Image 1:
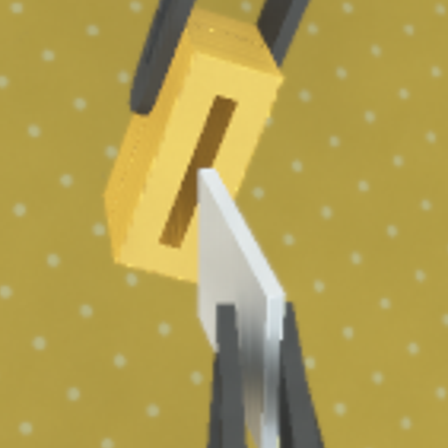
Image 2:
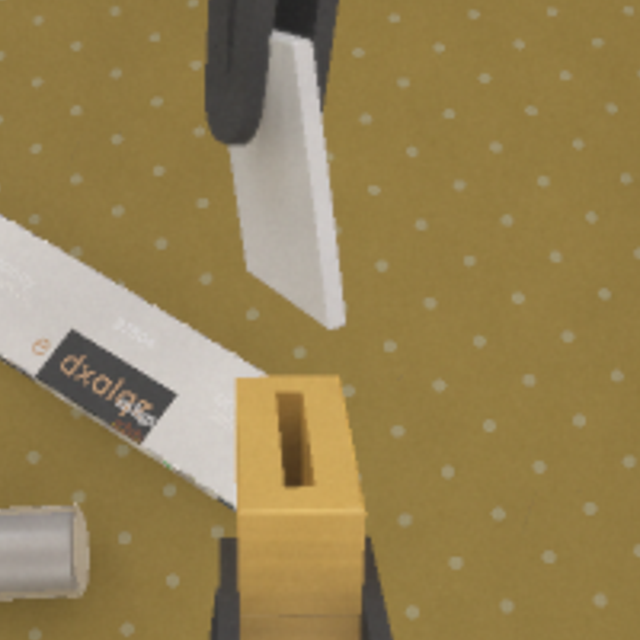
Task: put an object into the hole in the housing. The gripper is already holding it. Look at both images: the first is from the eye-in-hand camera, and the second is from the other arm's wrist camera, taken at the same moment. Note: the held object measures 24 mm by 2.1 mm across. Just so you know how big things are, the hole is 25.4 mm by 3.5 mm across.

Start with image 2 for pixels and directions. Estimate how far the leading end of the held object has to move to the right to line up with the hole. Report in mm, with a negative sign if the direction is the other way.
0
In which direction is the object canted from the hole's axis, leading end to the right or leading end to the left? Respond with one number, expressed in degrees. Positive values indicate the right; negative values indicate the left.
+7.0
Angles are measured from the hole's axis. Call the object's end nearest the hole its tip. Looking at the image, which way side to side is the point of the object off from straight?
Right
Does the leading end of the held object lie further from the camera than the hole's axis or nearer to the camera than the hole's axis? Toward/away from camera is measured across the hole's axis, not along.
further
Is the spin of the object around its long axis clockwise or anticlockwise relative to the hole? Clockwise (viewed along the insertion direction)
anticlockwise
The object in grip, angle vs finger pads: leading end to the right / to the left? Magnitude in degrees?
right, 13.1°
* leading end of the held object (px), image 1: (206, 244)
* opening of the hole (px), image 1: (197, 173)
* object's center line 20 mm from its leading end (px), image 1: (245, 324)
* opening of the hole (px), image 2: (294, 436)
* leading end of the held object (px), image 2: (293, 296)
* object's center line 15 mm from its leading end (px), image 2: (277, 175)
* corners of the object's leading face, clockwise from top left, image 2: (247, 271), (262, 267), (345, 326), (328, 330)
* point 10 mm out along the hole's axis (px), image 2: (294, 360)
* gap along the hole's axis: 17 mm
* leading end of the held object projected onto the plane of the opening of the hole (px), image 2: (292, 425)
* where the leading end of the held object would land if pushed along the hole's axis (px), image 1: (190, 191)
